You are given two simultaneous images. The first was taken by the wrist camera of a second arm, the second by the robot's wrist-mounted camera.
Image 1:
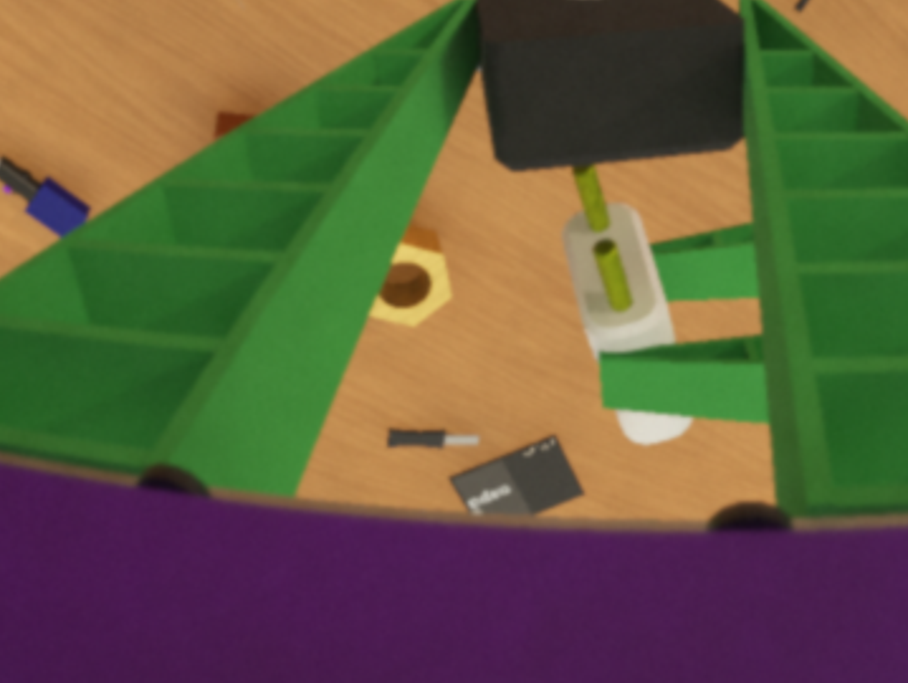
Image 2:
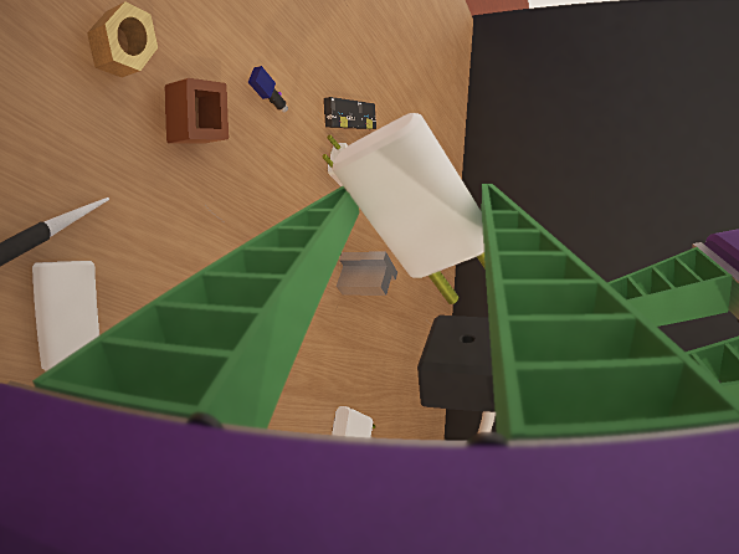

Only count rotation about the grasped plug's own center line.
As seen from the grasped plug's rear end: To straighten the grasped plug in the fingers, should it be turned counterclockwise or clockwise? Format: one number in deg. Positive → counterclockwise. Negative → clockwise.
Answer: 5
